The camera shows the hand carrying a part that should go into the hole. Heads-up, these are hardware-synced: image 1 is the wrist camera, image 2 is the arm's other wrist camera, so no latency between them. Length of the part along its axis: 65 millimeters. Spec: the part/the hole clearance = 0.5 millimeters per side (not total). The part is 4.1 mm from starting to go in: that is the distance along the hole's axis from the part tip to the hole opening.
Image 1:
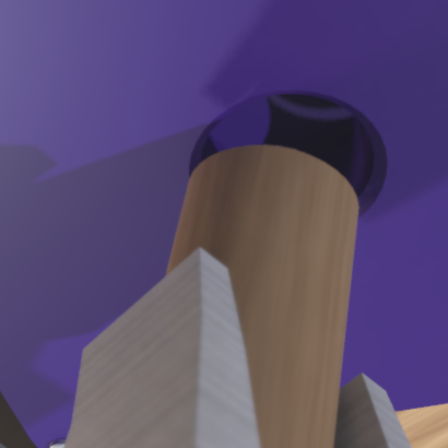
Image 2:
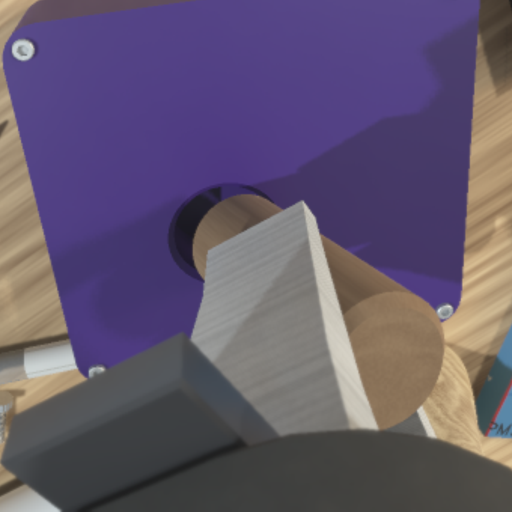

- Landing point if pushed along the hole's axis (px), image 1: [271, 176]

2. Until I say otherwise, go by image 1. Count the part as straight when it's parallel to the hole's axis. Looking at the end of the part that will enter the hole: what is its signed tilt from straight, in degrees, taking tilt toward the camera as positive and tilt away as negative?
11°

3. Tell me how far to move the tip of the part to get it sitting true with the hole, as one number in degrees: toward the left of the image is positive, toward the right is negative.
12°
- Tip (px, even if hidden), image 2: [238, 241]
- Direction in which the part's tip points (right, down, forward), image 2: [-0.33, -0.20, 0.92]
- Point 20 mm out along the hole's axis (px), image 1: [296, 256]
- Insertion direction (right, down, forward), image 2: [-0.12, -0.39, 0.91]
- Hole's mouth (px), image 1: [286, 171]
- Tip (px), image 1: [272, 192]

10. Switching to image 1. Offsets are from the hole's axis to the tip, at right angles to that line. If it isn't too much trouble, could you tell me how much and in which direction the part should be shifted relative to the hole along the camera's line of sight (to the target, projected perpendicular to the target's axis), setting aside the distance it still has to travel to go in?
0.6 mm toward the camera

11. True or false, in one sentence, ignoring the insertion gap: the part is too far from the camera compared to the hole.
True, it is too far from the camera.
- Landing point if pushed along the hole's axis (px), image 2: [235, 233]
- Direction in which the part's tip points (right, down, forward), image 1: [0.26, -0.75, 0.61]
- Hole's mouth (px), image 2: [226, 235]
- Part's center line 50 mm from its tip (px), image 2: [339, 328]
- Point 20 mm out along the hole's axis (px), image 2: [239, 277]

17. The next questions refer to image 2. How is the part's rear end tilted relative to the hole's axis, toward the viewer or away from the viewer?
Toward

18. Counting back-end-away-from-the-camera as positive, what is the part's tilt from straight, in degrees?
-6 degrees

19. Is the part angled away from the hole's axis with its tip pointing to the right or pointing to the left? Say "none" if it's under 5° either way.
Left
